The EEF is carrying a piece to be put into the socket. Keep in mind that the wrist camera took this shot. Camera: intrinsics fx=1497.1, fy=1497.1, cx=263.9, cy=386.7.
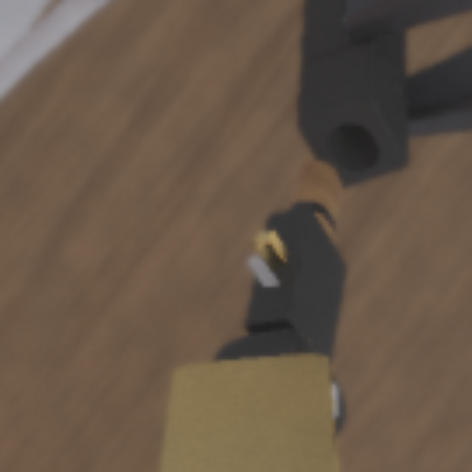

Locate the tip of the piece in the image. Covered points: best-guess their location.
(320, 179)
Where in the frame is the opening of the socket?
(353, 147)
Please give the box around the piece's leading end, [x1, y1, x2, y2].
[297, 160, 343, 197]
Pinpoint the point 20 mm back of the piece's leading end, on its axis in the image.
(291, 331)
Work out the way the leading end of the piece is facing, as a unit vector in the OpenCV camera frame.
[0.16, -0.82, 0.55]
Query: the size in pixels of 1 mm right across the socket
9.5
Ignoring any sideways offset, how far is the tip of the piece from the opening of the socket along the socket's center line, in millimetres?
3 mm
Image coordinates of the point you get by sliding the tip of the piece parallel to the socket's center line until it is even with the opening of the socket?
(321, 159)
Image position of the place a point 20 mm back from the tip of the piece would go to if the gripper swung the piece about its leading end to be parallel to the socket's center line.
(314, 317)
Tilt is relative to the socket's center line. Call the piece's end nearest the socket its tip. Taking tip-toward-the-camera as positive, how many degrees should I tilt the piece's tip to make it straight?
-7 degrees
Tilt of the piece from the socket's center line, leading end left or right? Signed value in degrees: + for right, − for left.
7
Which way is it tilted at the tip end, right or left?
right
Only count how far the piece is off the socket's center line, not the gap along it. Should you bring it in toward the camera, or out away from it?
In toward the camera
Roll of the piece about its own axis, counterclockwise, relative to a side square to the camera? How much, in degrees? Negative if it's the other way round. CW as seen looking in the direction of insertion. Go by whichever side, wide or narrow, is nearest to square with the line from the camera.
31
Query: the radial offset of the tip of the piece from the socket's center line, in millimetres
4 mm
